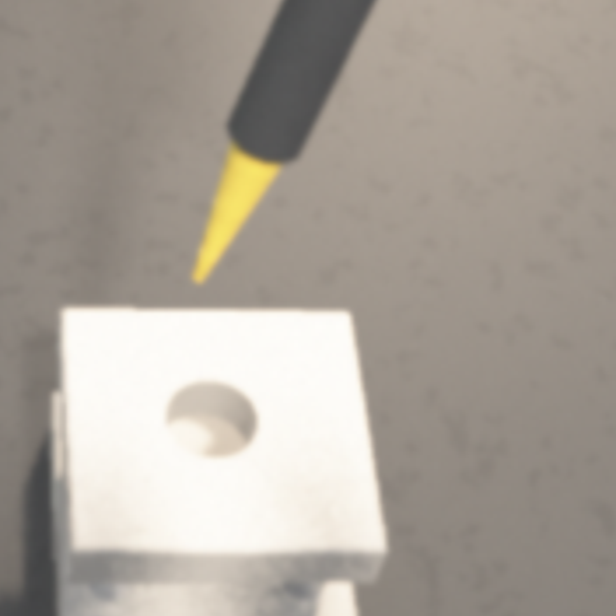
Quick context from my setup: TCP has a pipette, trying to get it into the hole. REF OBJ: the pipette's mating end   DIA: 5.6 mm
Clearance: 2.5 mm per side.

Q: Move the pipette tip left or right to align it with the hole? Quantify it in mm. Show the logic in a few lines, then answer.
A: Tip at [197, 277], hole at [211, 418]
Gap along the axis ≈ 23.2 mm
Pushed straight in, it lands at [172, 407]
Its miss has a component of 40.8 px left
Scale that way ≈ 9.1 px/mm
Offset = 40.8 / 9.1 = 4.5 mm
So: right, 4.5 mm
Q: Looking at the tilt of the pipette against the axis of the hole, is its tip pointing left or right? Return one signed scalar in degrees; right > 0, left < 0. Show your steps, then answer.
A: Tip at [197, 277]
30 mm back along its center line: [313, 32]
If it were straight, that would be at [239, 64]
The difference has a component of 66.0 px right
At about 11.37 px/mm, that's 66.0 / 11.37 = 5.8 mm
Its top leans asin(5.8 / 30) = 11° that way, so its tip points left
So: -11
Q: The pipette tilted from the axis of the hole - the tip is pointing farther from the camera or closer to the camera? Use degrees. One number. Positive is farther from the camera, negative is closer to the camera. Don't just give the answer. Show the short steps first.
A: If it were straight, the pipette would be seen about 39° from end-on
It's seen about 54° from end-on
Its top leans 54 - 39 = 15° farther from the camera, so its tip points closer to the camera
So: -15
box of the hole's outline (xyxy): [164, 379, 259, 458]
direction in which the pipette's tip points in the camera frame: [-0.32, 0.71, 0.62]
